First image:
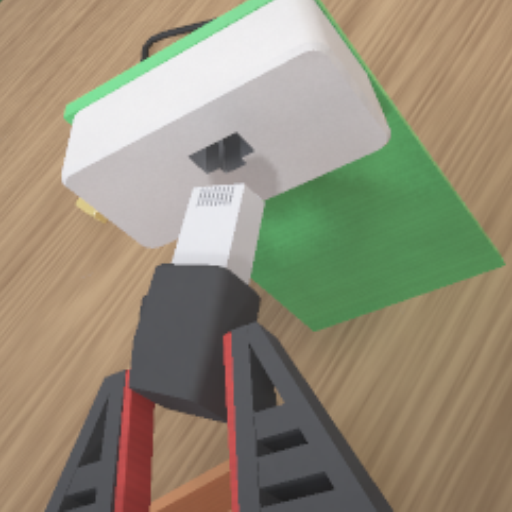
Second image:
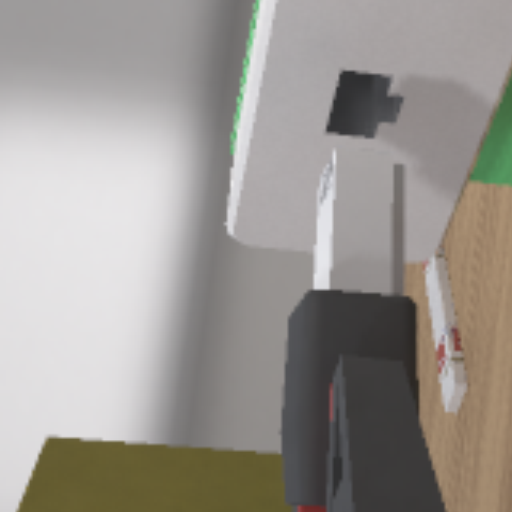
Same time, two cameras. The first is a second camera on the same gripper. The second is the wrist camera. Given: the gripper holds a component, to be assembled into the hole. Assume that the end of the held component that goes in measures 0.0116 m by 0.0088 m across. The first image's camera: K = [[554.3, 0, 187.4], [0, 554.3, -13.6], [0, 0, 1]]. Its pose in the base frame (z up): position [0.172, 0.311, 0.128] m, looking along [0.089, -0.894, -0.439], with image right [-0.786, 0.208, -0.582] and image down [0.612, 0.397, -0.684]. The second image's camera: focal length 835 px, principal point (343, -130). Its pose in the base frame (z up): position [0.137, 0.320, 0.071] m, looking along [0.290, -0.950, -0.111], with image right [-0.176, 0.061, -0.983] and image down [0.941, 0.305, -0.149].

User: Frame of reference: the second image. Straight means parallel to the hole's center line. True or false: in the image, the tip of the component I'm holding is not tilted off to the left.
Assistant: True

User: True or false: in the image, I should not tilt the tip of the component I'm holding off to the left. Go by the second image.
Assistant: False

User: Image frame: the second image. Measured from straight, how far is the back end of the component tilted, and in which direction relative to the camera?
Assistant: 21°, away from the camera

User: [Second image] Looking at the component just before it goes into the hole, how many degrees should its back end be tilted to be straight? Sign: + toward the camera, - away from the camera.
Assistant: +21°

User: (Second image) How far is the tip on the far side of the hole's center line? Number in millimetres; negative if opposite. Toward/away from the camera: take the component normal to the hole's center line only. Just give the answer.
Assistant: -1.7

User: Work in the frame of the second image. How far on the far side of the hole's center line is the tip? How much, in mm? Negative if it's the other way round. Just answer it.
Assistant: -1.7

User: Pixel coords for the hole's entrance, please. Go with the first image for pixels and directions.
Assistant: (221, 153)

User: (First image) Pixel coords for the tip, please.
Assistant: (228, 194)

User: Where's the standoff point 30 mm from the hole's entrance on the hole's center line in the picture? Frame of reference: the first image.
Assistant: (233, 306)

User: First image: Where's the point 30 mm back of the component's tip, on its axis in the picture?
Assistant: (181, 386)

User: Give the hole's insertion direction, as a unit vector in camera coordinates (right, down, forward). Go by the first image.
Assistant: [-0.01, -0.53, 0.85]

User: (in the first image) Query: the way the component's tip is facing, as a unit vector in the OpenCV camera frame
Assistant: [0.28, -0.68, 0.67]

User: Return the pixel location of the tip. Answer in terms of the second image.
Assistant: (354, 165)

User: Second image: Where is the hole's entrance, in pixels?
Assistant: (358, 105)

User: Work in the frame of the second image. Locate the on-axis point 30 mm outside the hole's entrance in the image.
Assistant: (367, 334)

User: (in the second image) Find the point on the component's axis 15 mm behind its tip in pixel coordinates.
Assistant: (350, 305)

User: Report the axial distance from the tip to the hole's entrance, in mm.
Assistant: 10.8 mm

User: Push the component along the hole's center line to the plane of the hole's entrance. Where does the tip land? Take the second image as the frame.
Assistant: (352, 96)

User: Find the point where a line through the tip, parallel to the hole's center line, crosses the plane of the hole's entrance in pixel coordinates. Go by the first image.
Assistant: (224, 147)
